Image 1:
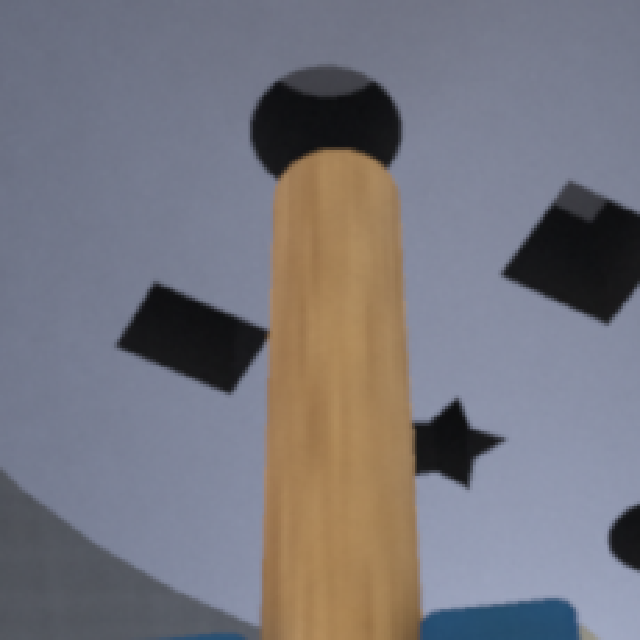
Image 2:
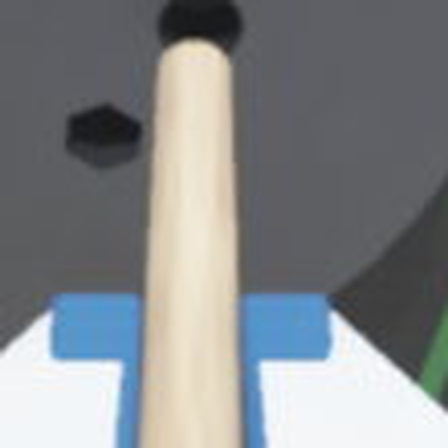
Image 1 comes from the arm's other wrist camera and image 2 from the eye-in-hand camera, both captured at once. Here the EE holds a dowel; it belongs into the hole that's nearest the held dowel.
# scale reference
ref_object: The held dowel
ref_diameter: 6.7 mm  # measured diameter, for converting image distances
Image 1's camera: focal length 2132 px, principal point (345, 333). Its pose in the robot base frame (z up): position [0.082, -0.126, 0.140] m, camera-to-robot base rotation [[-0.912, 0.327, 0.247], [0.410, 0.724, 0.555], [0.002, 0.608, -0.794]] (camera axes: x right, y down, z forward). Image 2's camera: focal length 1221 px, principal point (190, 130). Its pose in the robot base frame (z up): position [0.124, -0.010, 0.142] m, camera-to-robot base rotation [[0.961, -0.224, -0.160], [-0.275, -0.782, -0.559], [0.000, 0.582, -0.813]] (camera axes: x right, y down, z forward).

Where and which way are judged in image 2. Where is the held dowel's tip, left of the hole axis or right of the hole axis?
Left
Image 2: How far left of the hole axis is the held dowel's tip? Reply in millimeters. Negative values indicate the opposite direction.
1
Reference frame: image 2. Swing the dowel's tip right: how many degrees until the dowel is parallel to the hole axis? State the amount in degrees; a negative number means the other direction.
0
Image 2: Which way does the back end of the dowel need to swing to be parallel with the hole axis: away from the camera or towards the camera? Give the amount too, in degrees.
0 deg
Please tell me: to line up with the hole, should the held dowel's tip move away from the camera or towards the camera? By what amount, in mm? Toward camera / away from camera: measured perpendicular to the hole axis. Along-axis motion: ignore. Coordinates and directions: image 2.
0 mm
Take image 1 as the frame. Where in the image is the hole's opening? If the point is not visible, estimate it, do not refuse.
(326, 131)
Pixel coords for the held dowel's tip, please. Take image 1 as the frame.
(336, 194)
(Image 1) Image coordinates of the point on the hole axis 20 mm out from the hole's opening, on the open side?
(324, 353)
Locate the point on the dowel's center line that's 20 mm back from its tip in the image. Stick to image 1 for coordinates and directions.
(339, 438)
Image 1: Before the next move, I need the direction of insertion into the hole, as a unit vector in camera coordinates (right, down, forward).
[0.00, -0.61, 0.79]
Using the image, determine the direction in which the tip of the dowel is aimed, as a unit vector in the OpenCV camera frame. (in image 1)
[-0.01, -0.61, 0.79]
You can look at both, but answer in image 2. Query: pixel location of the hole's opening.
(200, 28)
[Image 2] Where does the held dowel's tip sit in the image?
(194, 67)
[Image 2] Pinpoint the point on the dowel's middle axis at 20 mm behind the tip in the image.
(192, 203)
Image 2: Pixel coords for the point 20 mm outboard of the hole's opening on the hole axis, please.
(201, 149)
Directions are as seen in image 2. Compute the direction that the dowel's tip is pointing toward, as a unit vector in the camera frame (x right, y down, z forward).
[0.01, -0.58, 0.81]
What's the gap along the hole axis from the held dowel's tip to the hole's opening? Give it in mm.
7 mm
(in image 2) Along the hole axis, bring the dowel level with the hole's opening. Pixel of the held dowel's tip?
(193, 30)
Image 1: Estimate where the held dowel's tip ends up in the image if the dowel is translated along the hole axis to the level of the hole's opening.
(336, 126)
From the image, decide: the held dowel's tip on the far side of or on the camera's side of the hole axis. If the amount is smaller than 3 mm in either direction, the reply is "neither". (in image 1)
neither
